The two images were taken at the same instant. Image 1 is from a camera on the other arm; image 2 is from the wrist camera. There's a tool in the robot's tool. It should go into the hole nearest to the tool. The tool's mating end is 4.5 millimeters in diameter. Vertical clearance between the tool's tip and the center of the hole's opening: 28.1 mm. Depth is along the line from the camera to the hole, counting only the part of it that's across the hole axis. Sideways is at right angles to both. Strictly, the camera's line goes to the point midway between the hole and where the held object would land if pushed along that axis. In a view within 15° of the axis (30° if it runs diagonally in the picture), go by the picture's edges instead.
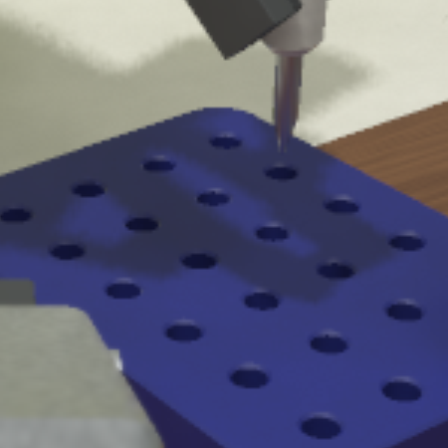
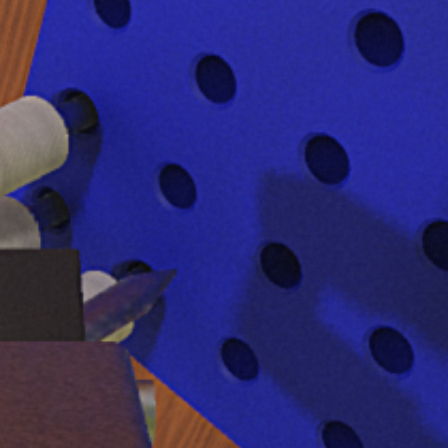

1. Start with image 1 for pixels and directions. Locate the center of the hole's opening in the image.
[261, 298]

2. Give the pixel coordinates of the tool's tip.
[282, 153]

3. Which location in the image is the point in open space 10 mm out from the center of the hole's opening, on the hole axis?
[265, 250]

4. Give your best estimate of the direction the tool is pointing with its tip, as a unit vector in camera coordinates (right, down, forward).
[0.05, 0.78, 0.62]

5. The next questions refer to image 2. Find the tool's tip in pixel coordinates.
[175, 270]

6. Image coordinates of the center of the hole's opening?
[323, 161]

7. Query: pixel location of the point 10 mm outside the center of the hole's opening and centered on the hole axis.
[274, 191]

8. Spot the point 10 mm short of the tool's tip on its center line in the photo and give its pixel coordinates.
[116, 306]

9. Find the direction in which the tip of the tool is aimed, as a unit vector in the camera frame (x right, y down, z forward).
[0.69, -0.40, 0.61]

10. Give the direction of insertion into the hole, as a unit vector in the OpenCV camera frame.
[0.69, -0.40, 0.60]

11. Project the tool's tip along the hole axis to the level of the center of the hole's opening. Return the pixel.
[320, 180]

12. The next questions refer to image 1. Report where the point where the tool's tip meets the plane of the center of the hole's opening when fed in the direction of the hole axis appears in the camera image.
[270, 293]

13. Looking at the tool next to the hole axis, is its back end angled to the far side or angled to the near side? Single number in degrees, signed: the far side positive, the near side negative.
0

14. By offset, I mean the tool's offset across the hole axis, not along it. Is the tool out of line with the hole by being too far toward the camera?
No

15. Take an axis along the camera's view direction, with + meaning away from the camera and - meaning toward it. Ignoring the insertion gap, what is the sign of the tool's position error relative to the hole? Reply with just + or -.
+

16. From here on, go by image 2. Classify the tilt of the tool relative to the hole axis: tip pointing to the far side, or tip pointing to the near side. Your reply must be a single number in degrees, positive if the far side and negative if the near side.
0

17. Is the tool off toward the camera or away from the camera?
away from the camera

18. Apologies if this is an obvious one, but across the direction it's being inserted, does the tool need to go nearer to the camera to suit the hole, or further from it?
nearer
